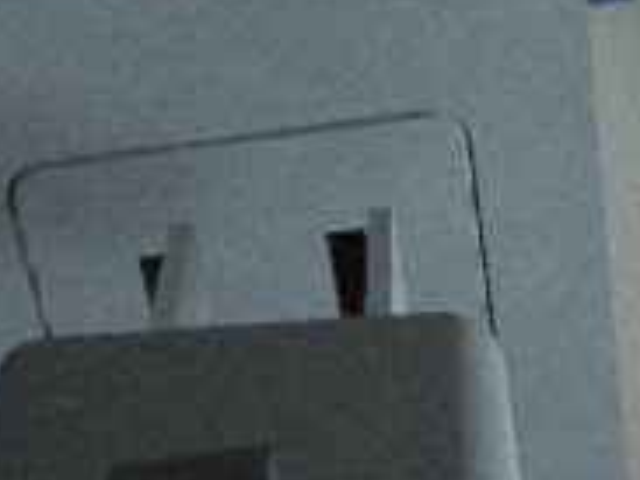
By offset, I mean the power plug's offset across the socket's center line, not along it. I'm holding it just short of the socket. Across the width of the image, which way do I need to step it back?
To the left.

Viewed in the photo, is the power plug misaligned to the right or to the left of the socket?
Right

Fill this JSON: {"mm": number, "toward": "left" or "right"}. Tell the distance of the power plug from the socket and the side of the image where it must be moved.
{"mm": 2.0, "toward": "left"}

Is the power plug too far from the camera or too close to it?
Too close to the camera, by 5.6 mm.

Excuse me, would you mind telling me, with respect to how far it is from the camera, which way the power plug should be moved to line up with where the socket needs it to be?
Farther from the camera

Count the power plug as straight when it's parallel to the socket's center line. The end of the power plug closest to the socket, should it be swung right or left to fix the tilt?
It should be swung left.

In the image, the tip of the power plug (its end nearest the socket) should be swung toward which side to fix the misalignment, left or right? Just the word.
left
